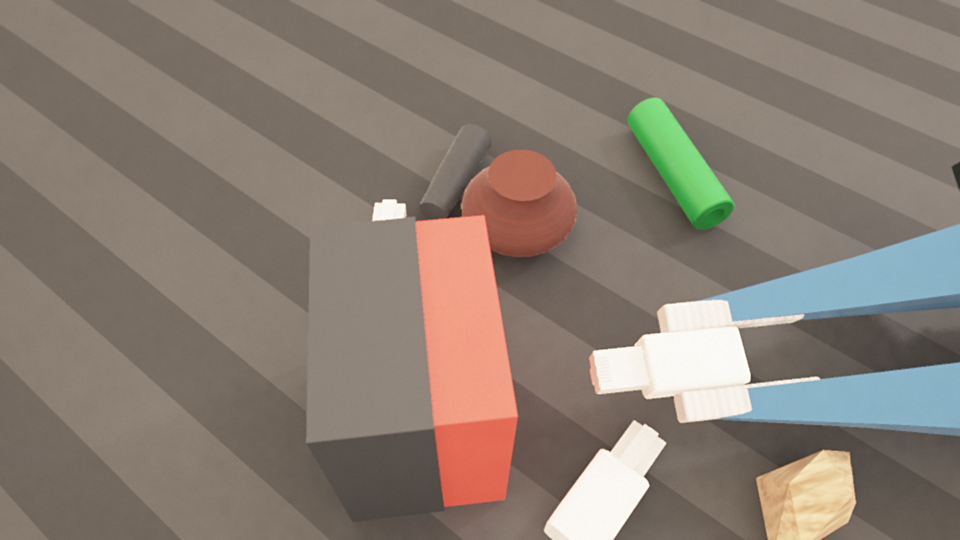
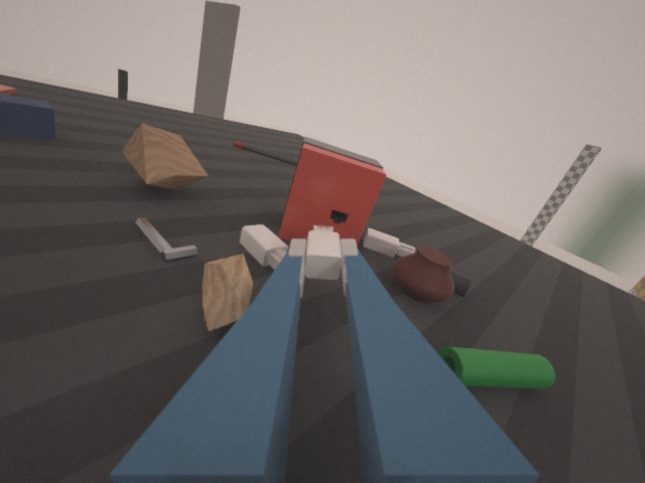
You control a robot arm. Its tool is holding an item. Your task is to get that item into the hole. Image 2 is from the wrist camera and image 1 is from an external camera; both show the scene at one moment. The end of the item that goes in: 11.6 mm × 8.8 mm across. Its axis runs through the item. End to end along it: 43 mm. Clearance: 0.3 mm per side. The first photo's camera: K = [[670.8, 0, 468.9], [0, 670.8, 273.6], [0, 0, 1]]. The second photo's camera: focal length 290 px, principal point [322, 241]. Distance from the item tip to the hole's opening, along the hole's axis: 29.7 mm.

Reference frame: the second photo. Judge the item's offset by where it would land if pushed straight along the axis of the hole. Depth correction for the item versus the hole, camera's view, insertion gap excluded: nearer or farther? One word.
farther

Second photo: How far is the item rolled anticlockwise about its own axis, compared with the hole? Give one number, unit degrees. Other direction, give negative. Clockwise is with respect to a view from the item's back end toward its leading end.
12.7
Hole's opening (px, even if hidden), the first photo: [490, 347]
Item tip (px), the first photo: [594, 372]
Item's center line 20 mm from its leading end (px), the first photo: [659, 365]
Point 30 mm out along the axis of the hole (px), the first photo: [588, 336]
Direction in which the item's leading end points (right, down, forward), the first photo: [-0.99, 0.10, -0.06]
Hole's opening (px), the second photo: [338, 216]
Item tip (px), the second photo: [323, 230]
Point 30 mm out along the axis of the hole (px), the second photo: [341, 233]
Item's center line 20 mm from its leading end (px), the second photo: [323, 245]
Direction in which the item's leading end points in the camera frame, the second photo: [0.00, -0.44, 0.90]
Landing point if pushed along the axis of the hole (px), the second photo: [323, 213]
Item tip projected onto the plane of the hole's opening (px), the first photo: [495, 383]

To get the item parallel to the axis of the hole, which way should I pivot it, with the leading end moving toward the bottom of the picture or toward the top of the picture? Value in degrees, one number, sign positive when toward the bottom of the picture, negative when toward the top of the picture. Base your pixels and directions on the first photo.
0.0
